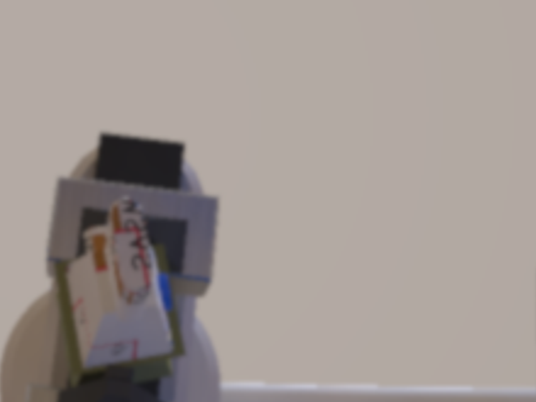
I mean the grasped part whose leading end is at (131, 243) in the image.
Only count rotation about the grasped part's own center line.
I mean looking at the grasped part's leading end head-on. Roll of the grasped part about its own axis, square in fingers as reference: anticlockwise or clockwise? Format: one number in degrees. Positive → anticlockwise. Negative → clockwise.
+17
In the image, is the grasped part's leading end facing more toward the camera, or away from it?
toward
